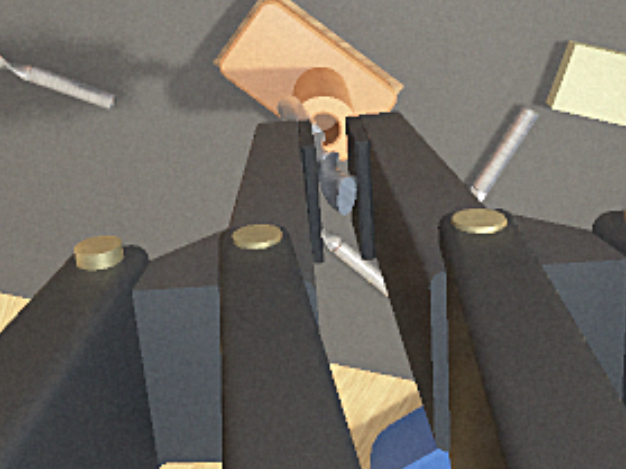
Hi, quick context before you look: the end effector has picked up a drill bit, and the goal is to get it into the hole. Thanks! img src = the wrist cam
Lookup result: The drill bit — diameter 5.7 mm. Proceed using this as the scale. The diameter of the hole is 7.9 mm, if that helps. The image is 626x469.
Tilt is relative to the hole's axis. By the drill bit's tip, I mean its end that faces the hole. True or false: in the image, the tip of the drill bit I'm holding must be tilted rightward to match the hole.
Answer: True
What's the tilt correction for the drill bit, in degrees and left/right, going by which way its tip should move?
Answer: 9° right
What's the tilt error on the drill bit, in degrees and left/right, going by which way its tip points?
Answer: 9° left
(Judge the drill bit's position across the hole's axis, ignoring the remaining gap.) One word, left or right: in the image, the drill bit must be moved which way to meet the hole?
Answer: right
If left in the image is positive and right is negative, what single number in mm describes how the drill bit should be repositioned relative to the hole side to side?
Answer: -8.0 mm
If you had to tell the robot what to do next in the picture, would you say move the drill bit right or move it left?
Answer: I'd say move it right.
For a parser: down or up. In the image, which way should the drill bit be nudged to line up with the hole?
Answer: down
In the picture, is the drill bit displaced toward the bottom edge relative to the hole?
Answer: No
